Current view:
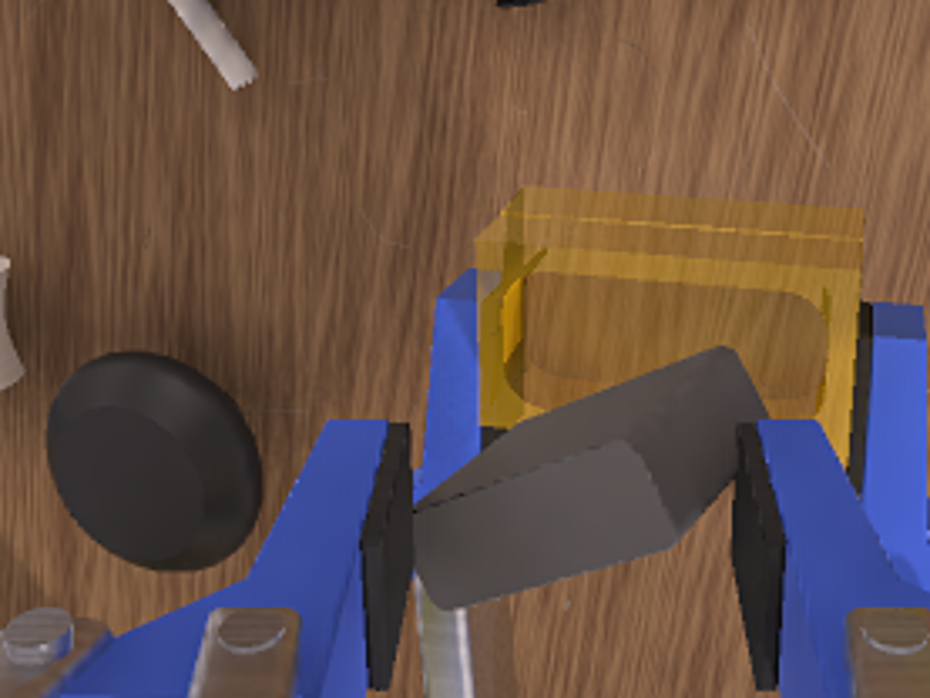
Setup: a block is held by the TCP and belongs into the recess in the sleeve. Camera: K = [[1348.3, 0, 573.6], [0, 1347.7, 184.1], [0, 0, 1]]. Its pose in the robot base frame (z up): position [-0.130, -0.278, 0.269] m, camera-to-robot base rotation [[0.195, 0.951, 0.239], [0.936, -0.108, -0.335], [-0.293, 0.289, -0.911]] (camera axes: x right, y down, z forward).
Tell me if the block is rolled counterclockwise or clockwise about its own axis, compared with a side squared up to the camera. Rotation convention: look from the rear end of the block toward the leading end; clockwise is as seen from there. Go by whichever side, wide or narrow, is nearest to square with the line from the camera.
clockwise
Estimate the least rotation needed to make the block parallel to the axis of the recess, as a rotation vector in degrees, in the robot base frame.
[-17, 3, 0]
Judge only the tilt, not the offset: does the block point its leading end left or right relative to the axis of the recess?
right
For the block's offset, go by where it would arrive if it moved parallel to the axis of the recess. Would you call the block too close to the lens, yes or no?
No
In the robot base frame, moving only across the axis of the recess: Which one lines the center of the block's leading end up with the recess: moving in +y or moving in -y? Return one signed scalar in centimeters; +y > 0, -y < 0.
+0.1
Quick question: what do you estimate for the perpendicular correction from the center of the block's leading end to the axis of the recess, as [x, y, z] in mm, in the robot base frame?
[-2.3, 0.6, 0.0]
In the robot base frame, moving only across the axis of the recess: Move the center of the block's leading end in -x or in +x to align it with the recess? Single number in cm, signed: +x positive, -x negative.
-0.2
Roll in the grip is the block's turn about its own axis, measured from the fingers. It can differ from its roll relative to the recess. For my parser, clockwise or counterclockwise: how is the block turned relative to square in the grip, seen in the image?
counterclockwise
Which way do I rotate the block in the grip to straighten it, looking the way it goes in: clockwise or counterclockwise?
clockwise
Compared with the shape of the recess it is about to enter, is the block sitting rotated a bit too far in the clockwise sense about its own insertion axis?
No
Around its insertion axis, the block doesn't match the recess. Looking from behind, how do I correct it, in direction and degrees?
Clockwise by 31.7°
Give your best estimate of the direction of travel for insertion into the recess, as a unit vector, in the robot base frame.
[-0.01, -0.08, -1.00]
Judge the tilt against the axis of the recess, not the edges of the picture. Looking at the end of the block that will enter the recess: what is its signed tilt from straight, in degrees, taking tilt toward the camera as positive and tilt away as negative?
5.9°
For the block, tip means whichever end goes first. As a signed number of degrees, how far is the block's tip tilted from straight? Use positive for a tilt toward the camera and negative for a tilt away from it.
+5.9°
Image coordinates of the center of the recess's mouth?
(660, 352)
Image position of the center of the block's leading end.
(636, 430)
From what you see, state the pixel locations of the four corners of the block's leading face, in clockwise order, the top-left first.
(509, 425), (732, 340), (781, 435), (552, 510)
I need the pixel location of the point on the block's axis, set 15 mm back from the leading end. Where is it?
(568, 493)
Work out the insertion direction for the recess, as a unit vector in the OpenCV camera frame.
[0.21, -0.28, 0.93]
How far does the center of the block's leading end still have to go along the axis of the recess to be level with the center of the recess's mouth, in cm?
1.6 cm
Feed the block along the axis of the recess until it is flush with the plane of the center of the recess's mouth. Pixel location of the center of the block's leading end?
(659, 370)
